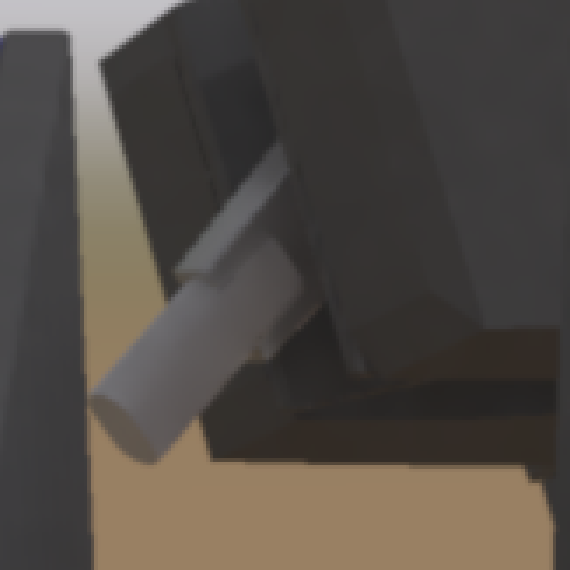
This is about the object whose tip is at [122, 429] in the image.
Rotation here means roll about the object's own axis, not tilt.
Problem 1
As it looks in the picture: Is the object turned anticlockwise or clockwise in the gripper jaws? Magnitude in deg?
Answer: 19 deg clockwise

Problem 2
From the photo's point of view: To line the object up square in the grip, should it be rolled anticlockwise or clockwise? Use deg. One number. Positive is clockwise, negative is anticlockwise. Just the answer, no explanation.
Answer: -19
